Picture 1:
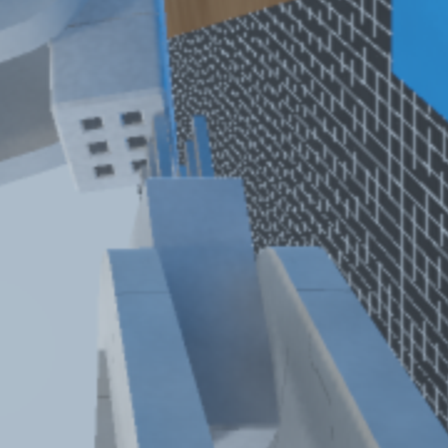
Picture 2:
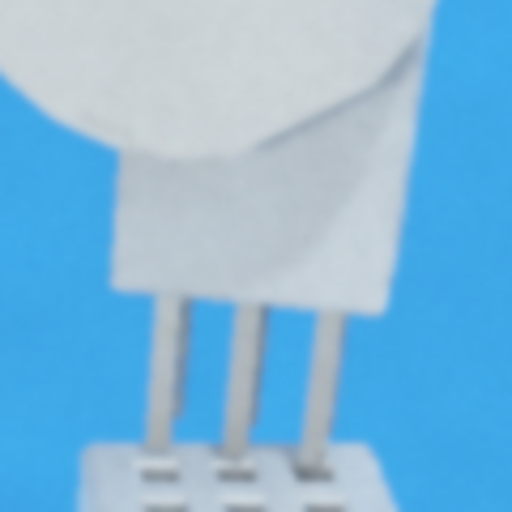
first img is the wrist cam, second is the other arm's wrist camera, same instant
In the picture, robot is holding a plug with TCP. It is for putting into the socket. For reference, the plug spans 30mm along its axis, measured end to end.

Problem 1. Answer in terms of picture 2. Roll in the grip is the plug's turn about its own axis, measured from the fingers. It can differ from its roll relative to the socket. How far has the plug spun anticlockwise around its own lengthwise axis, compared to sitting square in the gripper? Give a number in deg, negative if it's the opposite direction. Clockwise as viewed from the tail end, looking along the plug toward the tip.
-4
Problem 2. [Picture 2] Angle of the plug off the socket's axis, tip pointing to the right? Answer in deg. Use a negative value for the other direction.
0
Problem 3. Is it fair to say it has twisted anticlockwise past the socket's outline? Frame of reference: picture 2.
No
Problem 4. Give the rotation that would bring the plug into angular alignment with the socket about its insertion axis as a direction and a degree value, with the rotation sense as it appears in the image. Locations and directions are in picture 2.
anticlockwise 16 deg
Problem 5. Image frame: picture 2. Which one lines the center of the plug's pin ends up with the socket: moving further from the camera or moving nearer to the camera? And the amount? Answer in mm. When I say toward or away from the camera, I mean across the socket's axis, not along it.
nearer, 5 mm
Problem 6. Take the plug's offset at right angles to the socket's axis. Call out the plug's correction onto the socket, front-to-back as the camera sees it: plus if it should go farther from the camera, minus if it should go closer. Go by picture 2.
-5 mm
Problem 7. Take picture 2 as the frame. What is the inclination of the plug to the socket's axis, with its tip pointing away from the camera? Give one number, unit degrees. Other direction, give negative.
-2
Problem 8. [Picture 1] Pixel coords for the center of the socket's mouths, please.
[118, 146]
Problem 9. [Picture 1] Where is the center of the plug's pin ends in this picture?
[171, 145]
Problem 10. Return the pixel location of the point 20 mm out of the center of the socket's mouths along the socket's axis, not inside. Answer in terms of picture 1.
[130, 341]
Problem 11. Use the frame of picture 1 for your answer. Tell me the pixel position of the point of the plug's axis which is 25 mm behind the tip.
[204, 395]
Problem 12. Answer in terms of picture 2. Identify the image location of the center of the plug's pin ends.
[240, 436]
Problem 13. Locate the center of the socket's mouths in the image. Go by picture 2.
[240, 489]
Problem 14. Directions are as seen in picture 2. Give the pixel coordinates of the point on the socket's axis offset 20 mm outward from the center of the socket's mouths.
[293, 20]
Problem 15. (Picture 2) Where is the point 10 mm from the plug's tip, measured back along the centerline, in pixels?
[262, 222]
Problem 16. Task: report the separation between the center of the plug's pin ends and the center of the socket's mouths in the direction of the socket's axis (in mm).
0 mm
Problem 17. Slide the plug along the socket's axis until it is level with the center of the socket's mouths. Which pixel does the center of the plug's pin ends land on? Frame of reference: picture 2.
[239, 441]
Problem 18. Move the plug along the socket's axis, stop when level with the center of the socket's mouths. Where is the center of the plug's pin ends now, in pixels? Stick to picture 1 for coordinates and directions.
[170, 142]
